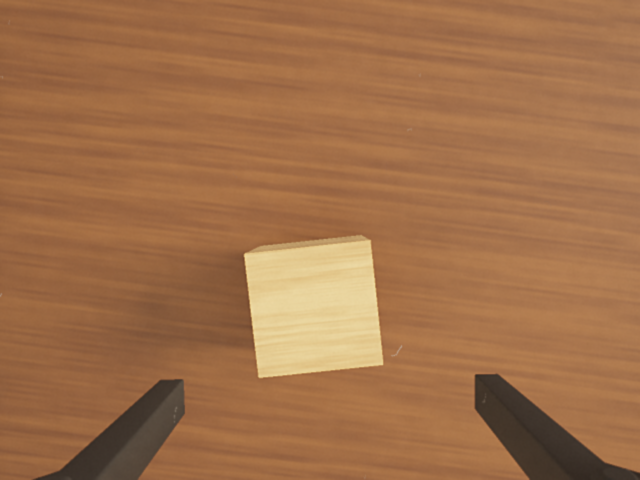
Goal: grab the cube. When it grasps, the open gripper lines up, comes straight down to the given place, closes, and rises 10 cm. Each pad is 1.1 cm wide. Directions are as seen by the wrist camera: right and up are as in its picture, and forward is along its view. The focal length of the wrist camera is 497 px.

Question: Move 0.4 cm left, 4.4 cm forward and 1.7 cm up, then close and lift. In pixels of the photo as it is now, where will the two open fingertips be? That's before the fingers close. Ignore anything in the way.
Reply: (205, 314) and (428, 310)

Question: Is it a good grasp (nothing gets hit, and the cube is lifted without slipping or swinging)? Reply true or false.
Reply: false

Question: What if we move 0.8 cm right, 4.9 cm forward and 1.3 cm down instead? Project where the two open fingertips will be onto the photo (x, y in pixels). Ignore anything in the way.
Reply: (238, 390) and (455, 387)
